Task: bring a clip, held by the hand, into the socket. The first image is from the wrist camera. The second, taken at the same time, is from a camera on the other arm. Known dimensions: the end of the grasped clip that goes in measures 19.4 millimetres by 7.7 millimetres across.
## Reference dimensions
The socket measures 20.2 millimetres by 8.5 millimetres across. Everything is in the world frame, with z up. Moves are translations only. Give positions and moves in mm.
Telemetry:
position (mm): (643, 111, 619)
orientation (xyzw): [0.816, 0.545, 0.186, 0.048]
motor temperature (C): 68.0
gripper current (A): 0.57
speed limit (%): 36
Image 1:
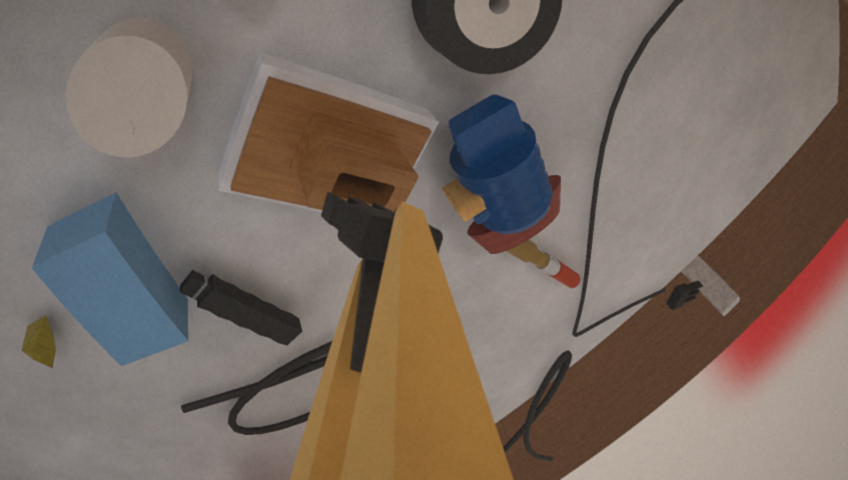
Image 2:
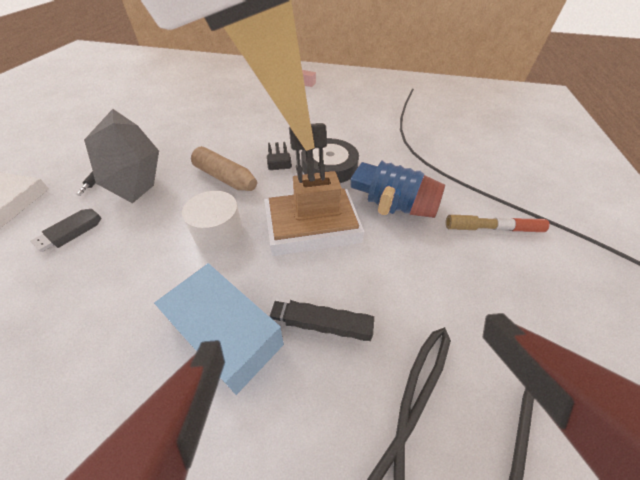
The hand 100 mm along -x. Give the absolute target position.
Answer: (543, 111, 619)
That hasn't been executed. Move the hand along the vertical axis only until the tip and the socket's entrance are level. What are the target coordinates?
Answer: (643, 111, 613)
